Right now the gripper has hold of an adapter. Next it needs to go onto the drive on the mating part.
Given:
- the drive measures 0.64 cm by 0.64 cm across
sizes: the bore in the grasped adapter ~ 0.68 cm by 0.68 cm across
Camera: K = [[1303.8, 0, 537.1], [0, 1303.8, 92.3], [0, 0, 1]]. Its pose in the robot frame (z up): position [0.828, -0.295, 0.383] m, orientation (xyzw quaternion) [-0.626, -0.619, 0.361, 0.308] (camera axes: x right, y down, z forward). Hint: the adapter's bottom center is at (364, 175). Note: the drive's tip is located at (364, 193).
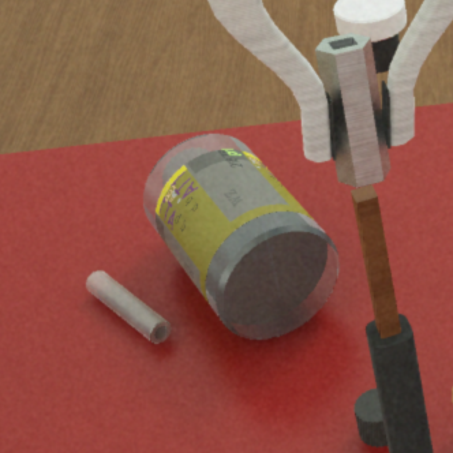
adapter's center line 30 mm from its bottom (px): (348, 74)
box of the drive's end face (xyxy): [350, 184, 378, 203]
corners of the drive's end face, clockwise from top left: (350, 190), (371, 184), (378, 196), (356, 203)
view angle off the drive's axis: 53.3 degrees
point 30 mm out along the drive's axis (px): (348, 105)
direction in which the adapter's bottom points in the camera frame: [0.09, 0.91, 0.40]
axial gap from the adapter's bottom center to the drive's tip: 11 mm
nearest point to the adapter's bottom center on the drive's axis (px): (358, 160)
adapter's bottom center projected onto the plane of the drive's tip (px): (370, 208)

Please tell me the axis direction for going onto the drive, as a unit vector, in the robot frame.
[0.00, 0.00, -1.00]

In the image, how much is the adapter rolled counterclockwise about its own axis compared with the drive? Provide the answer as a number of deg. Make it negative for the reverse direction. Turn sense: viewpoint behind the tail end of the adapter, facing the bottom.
0.1

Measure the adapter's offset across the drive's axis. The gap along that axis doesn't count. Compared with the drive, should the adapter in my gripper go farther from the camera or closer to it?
It should go farther from the camera.

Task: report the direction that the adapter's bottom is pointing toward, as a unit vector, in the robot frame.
[0.17, 0.03, -0.99]

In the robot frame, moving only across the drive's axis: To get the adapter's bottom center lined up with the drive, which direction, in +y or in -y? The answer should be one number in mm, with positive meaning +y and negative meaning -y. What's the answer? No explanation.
-3

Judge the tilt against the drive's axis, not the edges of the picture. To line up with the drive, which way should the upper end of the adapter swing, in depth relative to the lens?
Toward the lens

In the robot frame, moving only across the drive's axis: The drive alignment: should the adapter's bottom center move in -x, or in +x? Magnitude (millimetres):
-x, 7 mm

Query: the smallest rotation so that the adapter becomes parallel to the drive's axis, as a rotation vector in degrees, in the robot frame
[-2, 10, 0]
